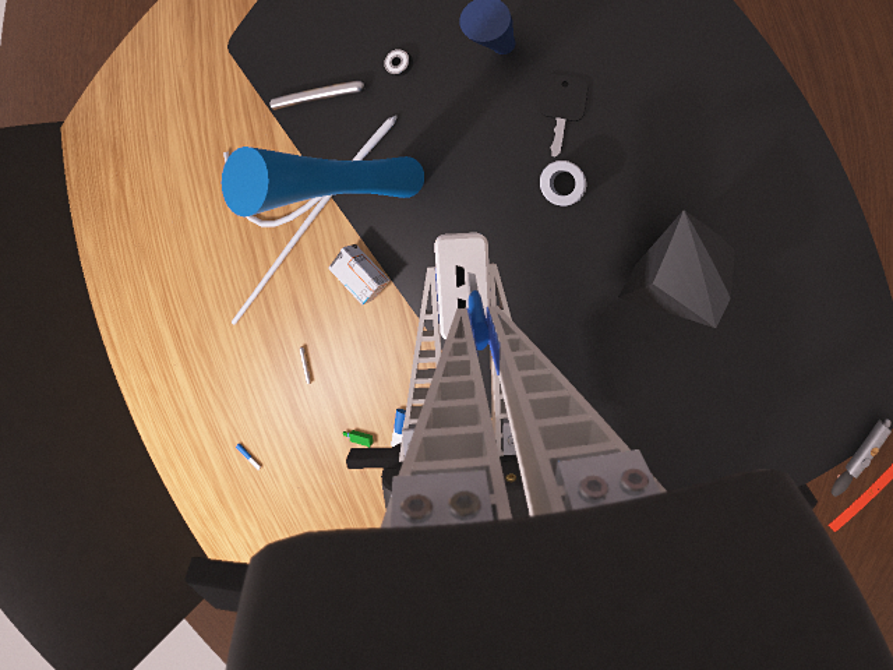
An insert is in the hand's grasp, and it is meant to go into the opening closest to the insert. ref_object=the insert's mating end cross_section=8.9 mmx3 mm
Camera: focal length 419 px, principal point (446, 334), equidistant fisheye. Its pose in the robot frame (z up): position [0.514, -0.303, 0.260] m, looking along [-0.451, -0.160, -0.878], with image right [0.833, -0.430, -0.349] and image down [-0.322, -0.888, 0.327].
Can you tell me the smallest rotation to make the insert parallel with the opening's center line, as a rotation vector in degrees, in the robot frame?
[-16, 7, 7]
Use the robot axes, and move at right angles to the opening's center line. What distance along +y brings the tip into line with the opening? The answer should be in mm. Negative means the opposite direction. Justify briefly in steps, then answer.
Move right ≈ -4.3 mm, along [0.83, -0.43, -0.35]
Move toward the bottom of the picture ≈ -1.0 mm, along [-0.44, -0.90, 0.06]
y: -4.3 × -0.43 + -1.0 × -0.9 = 2.7 mm
Answer: 2.7
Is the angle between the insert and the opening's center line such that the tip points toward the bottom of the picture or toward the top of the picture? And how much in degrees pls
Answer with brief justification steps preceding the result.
Tip at (471, 281)
30 mm back along its center line: (478, 322)
If it were straight, that would be at (477, 295)
The difference has a component of 28.2 px toward the bottom of the picture
At about 2.92 px/mm, that's 28.2 / 2.92 = 9.7 mm
Its back end leans asin(9.7 / 30) = 19° that way, so its tip points toward the top of the picture
Answer: Up, 19 degrees
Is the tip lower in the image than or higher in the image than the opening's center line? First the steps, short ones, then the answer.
Tip at (471, 281), opening at (460, 276)
Gap along the axis ≈ 6.9 mm
Pushed straight in, it lands at (470, 278)
Its miss has a component of 2.3 px toward the bottom of the picture
Scale that way ≈ 2.38 px/mm
Offset = 2.3 / 2.38 = 1.0 mm
Answer: Lower
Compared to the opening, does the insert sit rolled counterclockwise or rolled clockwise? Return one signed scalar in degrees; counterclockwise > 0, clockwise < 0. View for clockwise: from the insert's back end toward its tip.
0
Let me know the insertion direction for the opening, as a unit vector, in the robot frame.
[-0.35, 0.10, -0.93]
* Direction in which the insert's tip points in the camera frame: [-0.02, -0.58, 0.82]
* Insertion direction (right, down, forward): [-0.01, -0.28, 0.96]
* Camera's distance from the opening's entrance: 17.4 cm
